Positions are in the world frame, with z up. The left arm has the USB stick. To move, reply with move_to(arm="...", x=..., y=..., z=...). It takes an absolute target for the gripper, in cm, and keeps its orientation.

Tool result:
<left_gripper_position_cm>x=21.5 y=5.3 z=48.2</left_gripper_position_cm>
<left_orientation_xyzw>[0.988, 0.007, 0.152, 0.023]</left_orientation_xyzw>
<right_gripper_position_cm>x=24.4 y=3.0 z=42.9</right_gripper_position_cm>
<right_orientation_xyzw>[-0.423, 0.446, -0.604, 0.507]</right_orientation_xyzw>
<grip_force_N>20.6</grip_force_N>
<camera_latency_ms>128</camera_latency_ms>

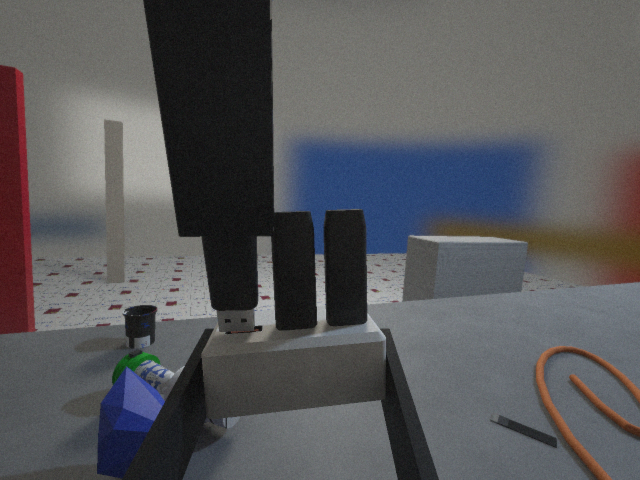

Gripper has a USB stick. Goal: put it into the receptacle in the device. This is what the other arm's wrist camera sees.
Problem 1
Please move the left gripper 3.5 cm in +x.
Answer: move_to(arm="left", x=25.0, y=5.3, z=48.2)
